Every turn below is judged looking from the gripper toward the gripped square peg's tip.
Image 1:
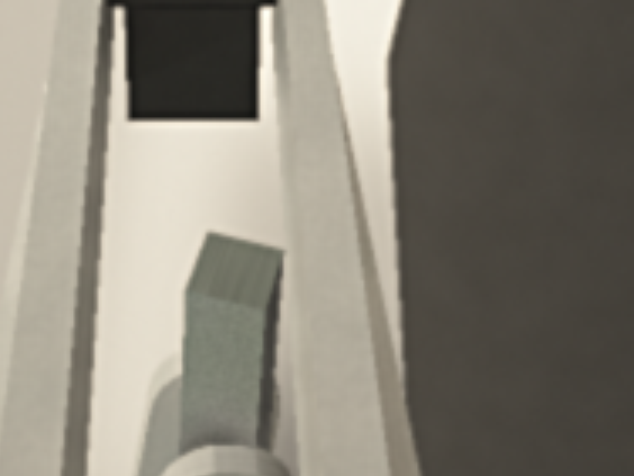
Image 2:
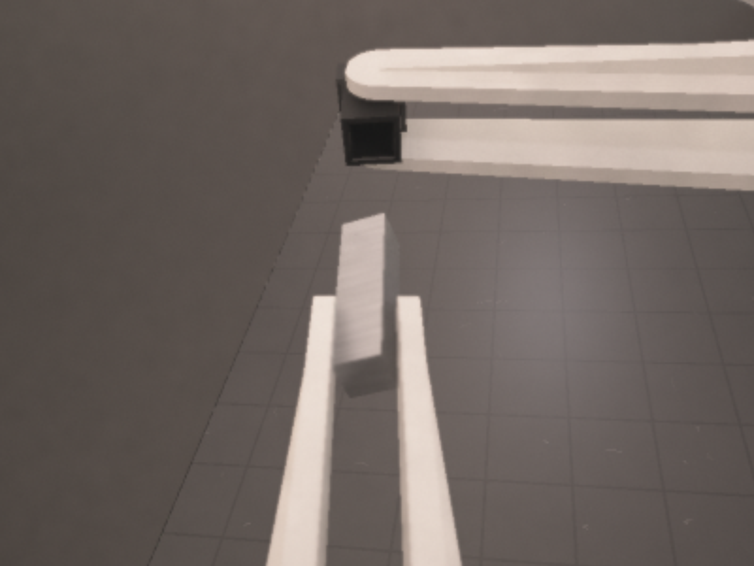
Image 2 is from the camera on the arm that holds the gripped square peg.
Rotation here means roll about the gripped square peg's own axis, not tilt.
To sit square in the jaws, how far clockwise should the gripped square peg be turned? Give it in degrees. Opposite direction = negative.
21.2
